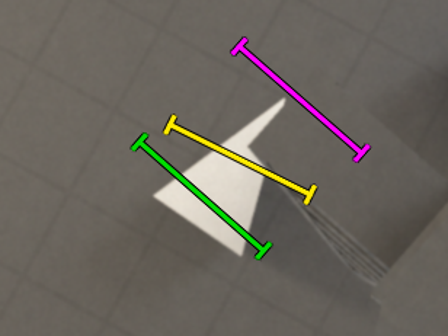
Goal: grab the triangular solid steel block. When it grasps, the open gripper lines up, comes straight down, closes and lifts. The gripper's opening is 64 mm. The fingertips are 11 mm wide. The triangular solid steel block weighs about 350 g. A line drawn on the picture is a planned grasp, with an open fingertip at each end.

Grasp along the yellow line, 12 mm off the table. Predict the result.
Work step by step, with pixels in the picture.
Open fingertips: (170, 124) and (310, 194)
Way in: clear.
The fingers overlap it by 30 mm from their tips.
Width at the pads: 20 mm
Once gripped, the pads press on it about 20° from head-on.
Weight: about 350 g
Center of mass: (223, 184), 13 mm horizontally from the middle of where it's gripped
The pads can hold that.
Answer: It's held firmly, and lifts cleanly.
